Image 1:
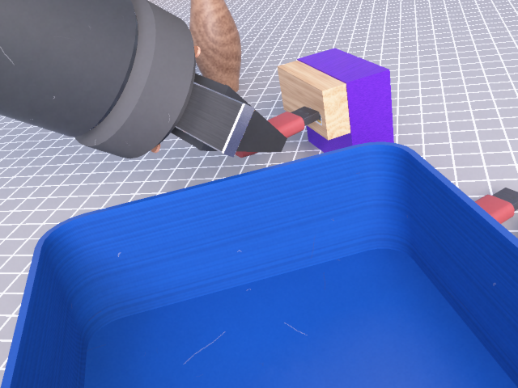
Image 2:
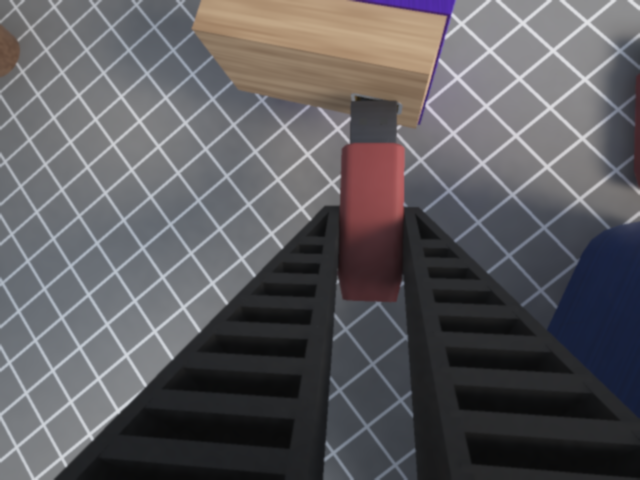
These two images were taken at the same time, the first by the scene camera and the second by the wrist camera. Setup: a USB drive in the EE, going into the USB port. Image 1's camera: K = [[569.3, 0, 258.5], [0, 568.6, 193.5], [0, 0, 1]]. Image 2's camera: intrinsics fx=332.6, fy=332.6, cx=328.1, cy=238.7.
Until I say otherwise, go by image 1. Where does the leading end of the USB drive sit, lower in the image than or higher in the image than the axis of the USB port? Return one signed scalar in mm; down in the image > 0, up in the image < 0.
-3

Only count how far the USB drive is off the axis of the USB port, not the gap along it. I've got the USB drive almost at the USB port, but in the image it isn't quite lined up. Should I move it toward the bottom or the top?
bottom

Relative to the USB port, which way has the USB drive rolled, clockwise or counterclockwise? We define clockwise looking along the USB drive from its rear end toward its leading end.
Clockwise

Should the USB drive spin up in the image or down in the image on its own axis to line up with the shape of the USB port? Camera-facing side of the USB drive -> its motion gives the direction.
Up

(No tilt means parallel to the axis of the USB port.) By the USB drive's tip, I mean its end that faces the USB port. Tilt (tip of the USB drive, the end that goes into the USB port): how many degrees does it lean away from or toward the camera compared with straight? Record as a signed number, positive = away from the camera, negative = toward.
13°

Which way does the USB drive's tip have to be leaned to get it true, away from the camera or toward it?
Toward

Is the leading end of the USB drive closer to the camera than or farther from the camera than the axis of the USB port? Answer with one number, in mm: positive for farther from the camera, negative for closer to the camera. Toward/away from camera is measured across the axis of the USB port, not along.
-1

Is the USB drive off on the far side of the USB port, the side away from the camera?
No
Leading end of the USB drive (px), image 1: (312, 112)
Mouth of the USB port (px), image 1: (315, 116)
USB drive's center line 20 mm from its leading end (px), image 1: (283, 126)
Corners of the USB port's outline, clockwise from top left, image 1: (310, 109), (320, 115), (321, 124), (311, 117)
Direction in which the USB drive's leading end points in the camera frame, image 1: [0.79, -0.42, 0.45]
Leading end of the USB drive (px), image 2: (373, 104)
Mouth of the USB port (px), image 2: (376, 104)
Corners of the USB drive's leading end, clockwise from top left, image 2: (350, 100), (397, 99), (395, 108), (351, 108)
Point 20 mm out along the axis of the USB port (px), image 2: (355, 173)
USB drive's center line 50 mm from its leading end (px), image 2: (369, 294)
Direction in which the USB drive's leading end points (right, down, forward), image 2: [0.03, -1.00, 0.08]
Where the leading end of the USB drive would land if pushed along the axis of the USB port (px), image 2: (375, 98)
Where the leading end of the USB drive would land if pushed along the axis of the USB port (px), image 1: (314, 111)

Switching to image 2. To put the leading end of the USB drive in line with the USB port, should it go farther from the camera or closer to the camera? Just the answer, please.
Farther
